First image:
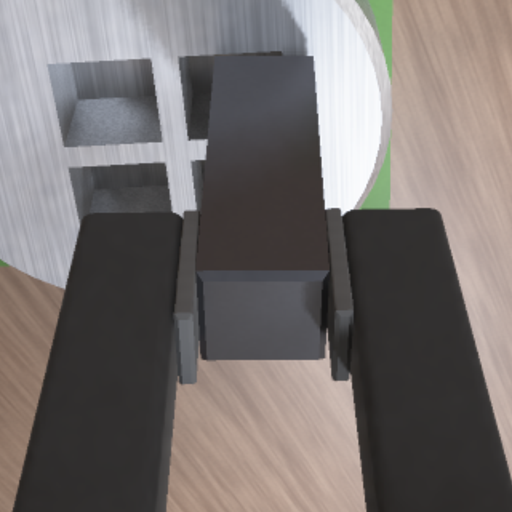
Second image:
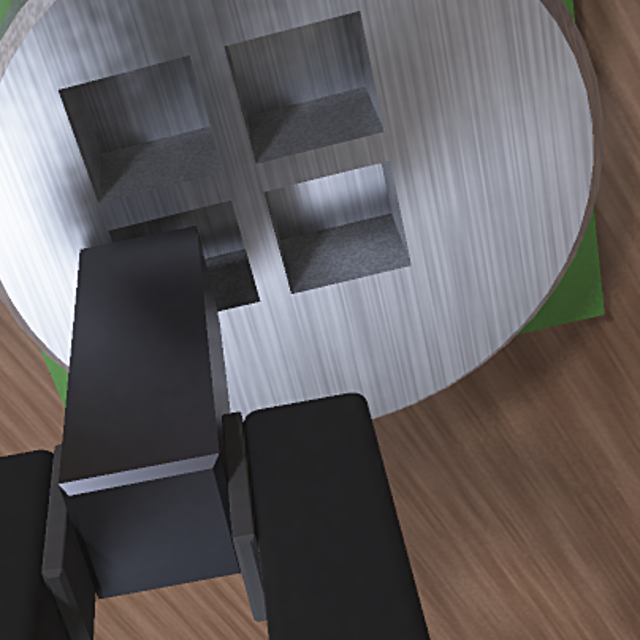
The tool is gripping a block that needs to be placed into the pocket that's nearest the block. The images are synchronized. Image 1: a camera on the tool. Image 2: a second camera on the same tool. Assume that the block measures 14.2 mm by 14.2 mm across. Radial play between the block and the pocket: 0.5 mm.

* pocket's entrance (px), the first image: (233, 96)
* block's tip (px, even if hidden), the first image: (264, 92)
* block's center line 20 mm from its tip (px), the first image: (263, 183)
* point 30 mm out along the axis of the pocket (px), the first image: (229, 237)
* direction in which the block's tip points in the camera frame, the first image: [-0.02, -0.52, 0.85]
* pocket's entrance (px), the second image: (186, 266)
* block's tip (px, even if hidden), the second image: (151, 283)
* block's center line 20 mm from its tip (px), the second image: (153, 382)
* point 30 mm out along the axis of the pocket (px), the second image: (195, 433)
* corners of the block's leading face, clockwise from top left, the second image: (88, 250), (191, 229), (212, 315), (113, 335)
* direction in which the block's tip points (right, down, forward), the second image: [-0.04, -0.45, 0.89]
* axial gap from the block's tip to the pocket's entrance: 0 mm
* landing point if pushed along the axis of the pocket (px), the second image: (151, 281)
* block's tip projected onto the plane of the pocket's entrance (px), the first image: (264, 90)
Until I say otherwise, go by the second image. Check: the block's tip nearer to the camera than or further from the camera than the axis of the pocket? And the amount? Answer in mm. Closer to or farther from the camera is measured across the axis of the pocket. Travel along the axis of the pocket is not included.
2 mm further
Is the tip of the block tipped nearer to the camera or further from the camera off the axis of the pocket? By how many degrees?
2 degrees further
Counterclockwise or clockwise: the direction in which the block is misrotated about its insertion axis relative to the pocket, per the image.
clockwise
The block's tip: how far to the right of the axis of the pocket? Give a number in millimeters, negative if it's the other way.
-4
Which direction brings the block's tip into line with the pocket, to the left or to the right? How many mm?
4 mm right
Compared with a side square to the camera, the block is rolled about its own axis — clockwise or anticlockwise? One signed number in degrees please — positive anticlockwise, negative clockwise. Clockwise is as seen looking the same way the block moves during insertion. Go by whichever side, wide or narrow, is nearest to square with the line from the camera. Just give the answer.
12
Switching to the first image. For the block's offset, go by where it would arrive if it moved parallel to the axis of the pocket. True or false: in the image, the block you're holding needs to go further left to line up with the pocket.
True
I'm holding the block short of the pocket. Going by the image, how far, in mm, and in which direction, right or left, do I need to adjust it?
5 mm, left
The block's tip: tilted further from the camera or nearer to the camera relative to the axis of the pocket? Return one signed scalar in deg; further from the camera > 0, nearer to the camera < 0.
-2
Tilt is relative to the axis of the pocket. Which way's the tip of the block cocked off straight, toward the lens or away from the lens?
Toward
